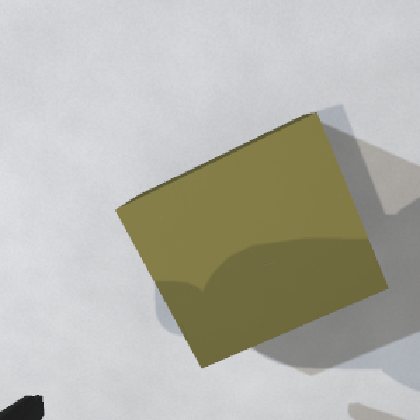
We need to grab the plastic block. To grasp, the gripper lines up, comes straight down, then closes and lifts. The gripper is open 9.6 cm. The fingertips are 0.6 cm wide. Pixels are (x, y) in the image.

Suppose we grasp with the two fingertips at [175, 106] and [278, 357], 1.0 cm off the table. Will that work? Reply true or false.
true
